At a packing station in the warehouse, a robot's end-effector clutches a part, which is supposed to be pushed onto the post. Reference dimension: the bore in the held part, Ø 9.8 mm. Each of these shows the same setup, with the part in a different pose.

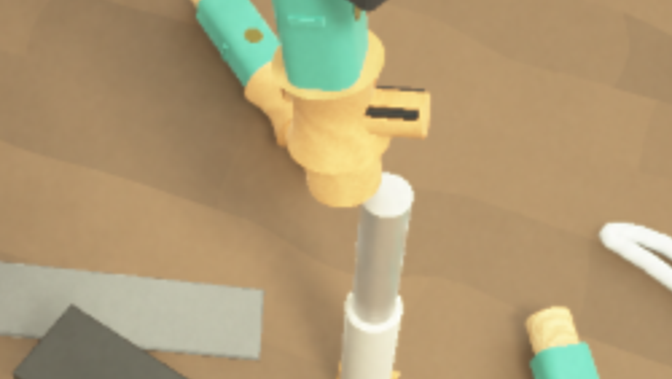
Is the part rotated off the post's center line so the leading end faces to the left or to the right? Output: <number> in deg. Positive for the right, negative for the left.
8
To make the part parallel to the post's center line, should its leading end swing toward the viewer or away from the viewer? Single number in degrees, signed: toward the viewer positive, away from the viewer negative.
-6
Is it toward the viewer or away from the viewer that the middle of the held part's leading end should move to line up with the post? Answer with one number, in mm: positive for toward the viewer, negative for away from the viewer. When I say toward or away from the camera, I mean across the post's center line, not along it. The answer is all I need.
2
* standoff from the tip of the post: 1 mm

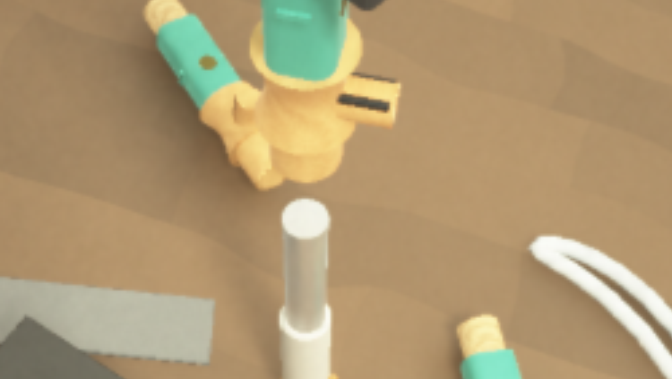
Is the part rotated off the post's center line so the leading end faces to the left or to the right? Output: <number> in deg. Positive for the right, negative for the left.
0
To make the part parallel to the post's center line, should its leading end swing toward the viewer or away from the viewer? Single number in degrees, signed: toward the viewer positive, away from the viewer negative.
0
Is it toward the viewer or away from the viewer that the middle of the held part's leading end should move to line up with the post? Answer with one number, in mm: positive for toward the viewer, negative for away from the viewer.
0
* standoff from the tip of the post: 22 mm
